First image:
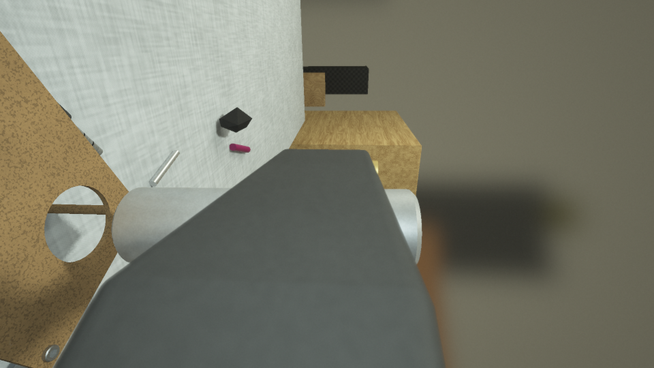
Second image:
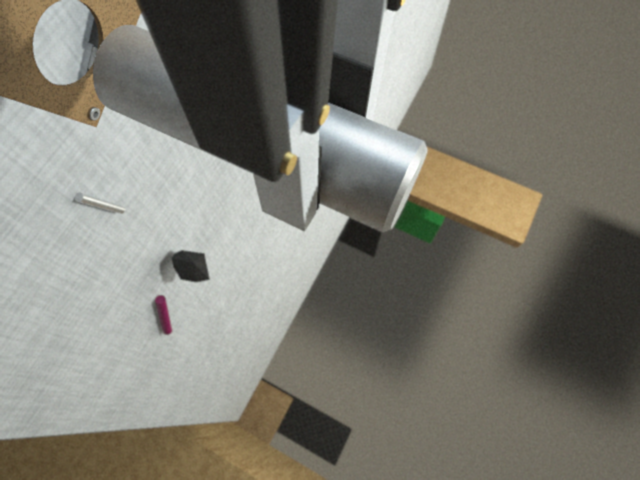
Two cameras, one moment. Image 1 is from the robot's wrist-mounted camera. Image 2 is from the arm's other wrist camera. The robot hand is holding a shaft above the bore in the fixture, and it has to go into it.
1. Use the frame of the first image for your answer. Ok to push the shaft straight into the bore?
Yes. It's lined up and straight, so push it straight in.
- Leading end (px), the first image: [136, 224]
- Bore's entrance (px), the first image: [81, 223]
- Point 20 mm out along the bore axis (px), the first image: [126, 224]
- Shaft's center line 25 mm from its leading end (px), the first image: [193, 225]
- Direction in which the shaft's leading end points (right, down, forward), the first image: [-1.00, -0.01, 0.06]
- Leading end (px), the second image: [121, 67]
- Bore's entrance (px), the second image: [71, 45]
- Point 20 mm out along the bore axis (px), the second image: [112, 63]
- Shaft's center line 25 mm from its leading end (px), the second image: [177, 91]
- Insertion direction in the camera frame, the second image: [-0.88, -0.43, 0.20]
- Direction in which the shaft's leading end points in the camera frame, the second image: [-0.89, -0.42, 0.20]
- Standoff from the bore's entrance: 24.2 mm
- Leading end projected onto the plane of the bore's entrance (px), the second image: [71, 45]
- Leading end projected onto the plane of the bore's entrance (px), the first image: [82, 223]

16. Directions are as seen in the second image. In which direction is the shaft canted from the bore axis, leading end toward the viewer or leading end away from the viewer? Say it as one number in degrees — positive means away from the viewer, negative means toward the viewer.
0

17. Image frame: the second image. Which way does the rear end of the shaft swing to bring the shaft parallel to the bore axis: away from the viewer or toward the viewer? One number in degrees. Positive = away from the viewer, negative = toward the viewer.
0
